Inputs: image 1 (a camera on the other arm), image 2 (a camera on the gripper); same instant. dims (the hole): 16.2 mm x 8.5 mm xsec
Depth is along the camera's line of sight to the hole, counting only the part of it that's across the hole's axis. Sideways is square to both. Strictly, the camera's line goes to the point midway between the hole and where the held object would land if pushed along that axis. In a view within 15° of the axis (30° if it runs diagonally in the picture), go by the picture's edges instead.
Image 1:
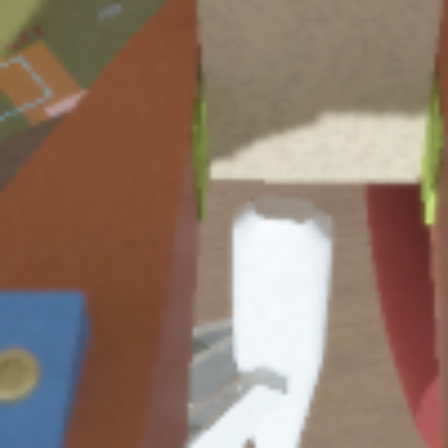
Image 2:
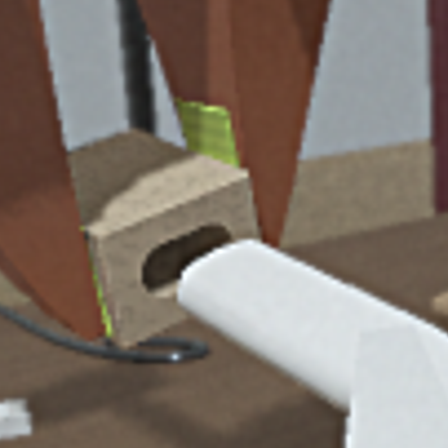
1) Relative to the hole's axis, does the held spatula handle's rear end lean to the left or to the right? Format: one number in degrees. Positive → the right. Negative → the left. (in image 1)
-1
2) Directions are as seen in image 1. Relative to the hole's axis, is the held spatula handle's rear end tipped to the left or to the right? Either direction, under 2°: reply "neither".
neither
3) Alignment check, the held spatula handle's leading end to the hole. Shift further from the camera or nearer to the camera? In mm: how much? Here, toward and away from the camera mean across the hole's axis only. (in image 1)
further, 4 mm
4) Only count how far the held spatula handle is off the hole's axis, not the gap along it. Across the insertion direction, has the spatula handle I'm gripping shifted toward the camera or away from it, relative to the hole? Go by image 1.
It has shifted toward the camera.
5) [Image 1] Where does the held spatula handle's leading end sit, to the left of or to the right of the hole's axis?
left
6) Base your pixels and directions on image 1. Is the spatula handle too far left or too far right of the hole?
left
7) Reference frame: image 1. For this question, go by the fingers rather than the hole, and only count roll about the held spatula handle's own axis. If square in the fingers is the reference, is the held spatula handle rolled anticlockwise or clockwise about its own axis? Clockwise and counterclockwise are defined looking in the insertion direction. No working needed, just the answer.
anticlockwise
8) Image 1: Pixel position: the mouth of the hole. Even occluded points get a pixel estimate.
(315, 123)
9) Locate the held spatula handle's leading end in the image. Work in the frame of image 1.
(283, 208)
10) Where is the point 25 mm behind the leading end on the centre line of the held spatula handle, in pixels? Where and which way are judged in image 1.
(280, 301)
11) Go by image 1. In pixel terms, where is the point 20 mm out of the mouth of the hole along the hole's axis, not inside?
(312, 207)
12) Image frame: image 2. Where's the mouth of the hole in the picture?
(188, 260)
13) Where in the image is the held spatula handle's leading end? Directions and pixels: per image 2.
(208, 269)
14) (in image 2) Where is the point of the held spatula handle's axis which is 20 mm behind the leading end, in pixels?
(290, 314)
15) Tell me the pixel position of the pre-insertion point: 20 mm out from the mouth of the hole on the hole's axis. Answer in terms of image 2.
(264, 300)
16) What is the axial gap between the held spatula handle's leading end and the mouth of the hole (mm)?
14 mm
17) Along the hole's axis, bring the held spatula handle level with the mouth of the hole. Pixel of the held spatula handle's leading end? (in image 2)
(158, 243)
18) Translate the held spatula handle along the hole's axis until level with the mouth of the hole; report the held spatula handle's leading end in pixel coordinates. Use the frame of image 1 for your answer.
(283, 150)
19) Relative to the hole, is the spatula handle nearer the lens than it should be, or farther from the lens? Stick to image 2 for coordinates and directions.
Nearer
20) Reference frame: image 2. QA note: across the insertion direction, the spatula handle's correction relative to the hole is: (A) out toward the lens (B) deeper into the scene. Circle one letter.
B
